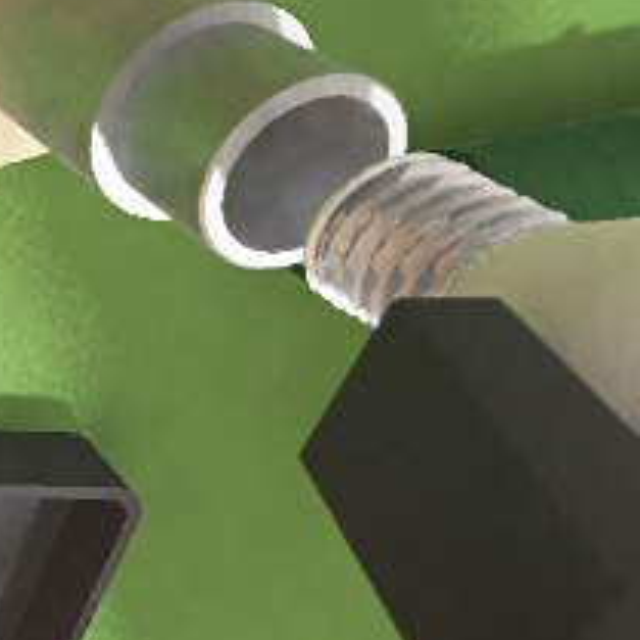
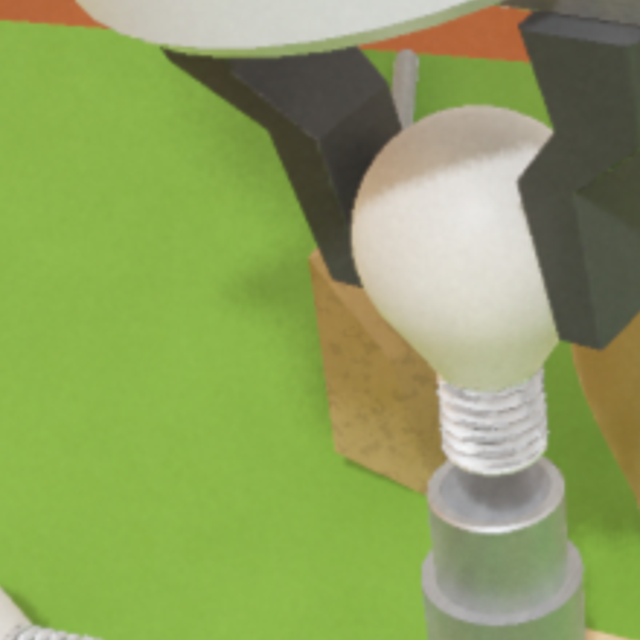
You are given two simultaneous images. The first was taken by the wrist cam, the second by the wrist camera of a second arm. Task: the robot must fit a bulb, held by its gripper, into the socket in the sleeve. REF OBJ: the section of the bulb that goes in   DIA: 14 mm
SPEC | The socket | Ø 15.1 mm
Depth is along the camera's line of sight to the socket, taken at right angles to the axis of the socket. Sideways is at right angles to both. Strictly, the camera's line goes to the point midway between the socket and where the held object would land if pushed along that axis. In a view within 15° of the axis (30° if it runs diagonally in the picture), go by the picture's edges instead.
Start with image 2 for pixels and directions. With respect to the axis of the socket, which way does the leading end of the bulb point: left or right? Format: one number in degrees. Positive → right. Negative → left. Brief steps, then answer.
Leading end at [495, 446]
30 mm back along its center line: [480, 248]
If it were straight, that would be at [481, 249]
The difference has a component of 0.7 px left
At about 8.19 px/mm, that's 0.7 / 8.19 = 0.1 mm
Its tail end leans asin(0.1 / 30) = 0° that way
Final answer: 0

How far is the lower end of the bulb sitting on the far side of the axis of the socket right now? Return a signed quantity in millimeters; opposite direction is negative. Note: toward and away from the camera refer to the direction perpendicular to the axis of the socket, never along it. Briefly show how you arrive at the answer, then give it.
Image 2: leading end at [495, 446], socket at [495, 486]
Image 1: leading end at [380, 225], socket at [305, 177]
Let g be the gap along the axis, d the offset away from image 2's camera, and s the offset to the right in image 2
s ≈ 0.4 mm
In image 2 it looks 5.3 mm out along the axis: 0.79 g + 0.61 d = 5.3
In image 1 it looks 6.8 mm out along the axis: 0.72 g - 0.65 d + 0.24 s = 6.8
Solving: g = 7.9 mm, d = -1.6 mm
Final answer: -1.6
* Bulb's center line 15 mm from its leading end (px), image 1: [531, 318]
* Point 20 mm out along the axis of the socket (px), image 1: [487, 288]
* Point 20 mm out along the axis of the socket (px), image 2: [486, 363]
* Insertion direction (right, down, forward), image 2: [0.03, 0.78, 0.62]
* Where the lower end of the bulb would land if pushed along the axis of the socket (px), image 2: [499, 493]
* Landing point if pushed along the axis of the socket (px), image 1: [316, 186]
